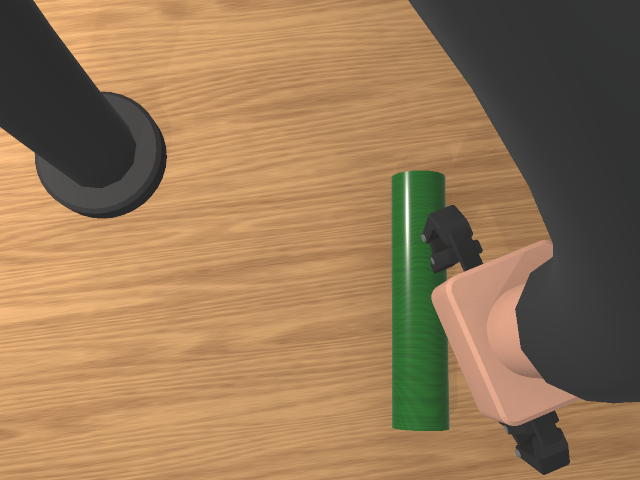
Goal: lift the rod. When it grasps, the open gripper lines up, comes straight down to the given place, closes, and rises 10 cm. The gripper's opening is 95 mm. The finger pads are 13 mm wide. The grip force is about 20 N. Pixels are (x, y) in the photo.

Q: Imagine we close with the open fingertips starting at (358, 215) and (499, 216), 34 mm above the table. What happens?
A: It slips out of the fingers as they lift.
